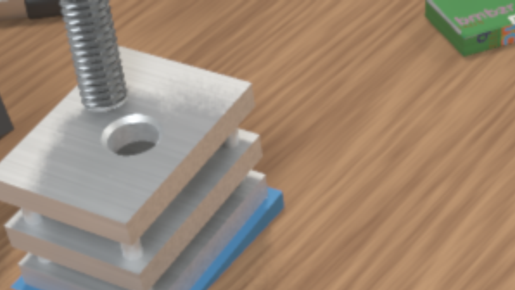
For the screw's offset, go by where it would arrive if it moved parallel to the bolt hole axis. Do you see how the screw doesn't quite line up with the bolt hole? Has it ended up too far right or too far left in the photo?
It's ended up too far left.

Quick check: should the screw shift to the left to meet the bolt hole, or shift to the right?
It should shift to the right.

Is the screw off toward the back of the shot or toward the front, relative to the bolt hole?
Toward the back

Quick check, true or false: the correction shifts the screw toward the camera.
True

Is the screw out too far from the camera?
Yes

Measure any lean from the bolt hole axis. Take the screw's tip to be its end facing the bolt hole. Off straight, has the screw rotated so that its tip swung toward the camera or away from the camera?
Toward the camera

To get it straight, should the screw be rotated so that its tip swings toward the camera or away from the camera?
Away from the camera

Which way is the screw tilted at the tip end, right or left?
Left

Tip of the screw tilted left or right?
Left

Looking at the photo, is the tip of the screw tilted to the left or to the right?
To the left.
